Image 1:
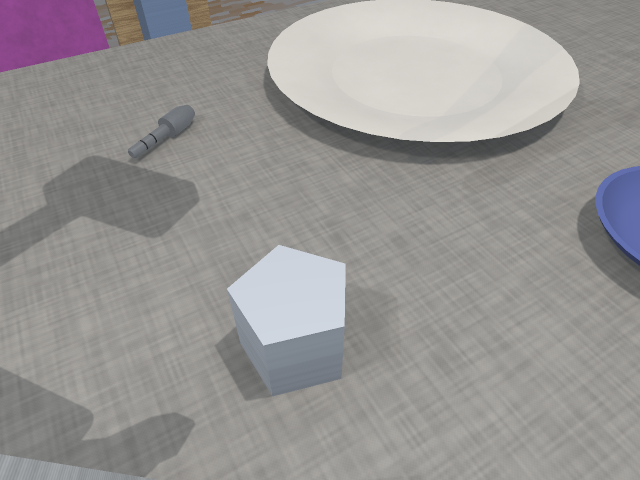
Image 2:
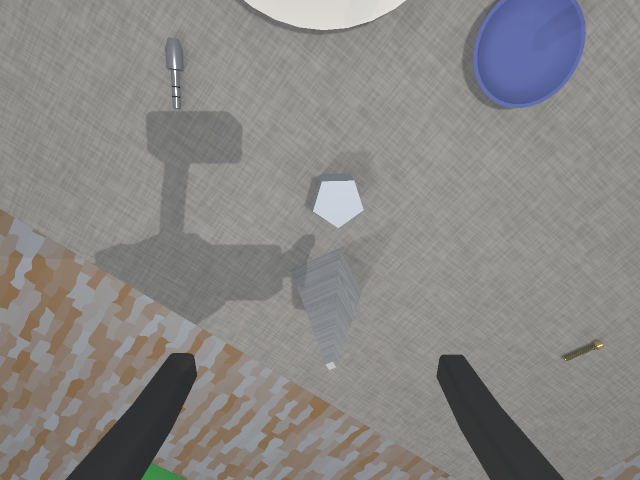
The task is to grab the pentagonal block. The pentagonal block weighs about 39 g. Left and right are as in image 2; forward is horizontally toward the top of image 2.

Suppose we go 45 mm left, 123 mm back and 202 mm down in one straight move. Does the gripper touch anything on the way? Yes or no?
Yes
